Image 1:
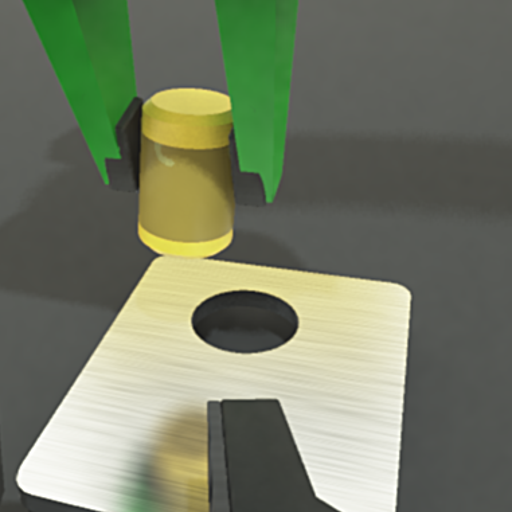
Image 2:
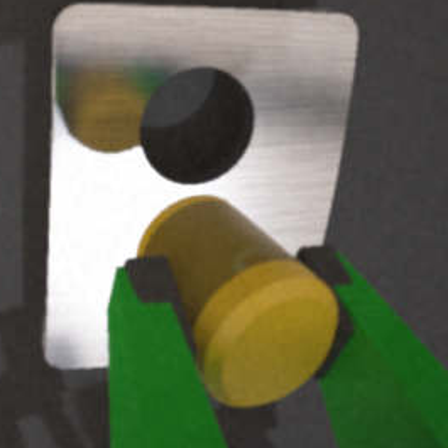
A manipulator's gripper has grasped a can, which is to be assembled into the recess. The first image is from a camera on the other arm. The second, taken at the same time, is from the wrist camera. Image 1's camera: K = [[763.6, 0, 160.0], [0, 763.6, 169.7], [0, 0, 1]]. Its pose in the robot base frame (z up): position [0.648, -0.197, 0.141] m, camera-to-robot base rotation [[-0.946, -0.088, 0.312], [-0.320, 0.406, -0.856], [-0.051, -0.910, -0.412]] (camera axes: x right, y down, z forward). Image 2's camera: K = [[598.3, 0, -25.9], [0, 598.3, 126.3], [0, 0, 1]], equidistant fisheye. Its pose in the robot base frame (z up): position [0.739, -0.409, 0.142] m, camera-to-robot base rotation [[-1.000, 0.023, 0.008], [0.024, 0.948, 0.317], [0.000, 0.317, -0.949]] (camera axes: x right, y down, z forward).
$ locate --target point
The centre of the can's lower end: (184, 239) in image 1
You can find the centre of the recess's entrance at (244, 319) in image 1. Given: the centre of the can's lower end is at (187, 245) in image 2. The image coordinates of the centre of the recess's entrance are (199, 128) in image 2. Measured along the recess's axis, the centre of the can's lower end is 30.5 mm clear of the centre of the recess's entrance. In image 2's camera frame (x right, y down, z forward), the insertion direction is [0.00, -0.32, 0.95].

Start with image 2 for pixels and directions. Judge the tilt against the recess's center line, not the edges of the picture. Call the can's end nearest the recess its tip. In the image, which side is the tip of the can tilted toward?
Left

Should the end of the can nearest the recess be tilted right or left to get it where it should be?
right

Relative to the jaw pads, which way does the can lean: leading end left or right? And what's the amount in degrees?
Left, 5 degrees

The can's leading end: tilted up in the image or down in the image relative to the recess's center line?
Down

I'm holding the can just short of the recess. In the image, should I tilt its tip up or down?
Up

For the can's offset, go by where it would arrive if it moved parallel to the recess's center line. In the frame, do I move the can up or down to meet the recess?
up

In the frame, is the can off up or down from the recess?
down

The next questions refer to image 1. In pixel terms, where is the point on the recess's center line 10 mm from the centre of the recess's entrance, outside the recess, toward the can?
(244, 288)

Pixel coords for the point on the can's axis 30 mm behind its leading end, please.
(191, 125)

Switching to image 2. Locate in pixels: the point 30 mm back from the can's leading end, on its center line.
(262, 332)

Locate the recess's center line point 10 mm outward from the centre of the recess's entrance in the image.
(214, 143)

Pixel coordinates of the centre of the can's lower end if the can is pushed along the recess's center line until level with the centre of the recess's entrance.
(146, 181)

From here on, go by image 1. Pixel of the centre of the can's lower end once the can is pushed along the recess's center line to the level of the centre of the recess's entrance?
(189, 341)
